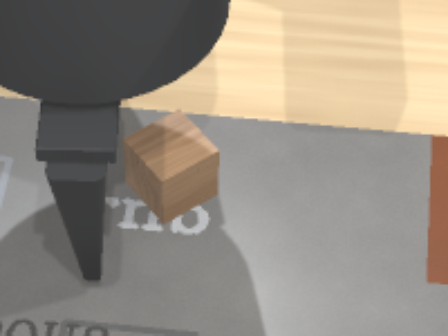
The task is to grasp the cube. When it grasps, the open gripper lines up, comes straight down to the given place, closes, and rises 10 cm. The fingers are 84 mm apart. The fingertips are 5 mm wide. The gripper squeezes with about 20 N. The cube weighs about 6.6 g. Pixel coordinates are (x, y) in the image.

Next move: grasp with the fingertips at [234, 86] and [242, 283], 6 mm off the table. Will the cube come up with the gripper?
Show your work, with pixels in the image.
Way in: clear.
Between the pads: nothing. They close 4 mm to the side of it.
Answer: No.
